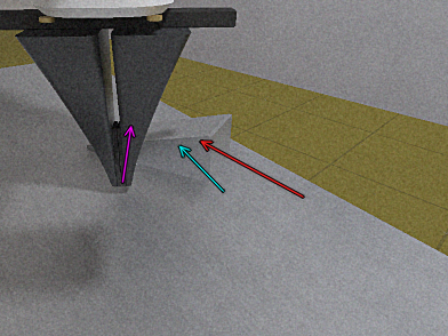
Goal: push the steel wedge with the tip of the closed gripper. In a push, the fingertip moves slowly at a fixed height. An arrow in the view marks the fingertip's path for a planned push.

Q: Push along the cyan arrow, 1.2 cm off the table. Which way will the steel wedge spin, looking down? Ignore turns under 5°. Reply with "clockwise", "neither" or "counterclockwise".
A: counterclockwise
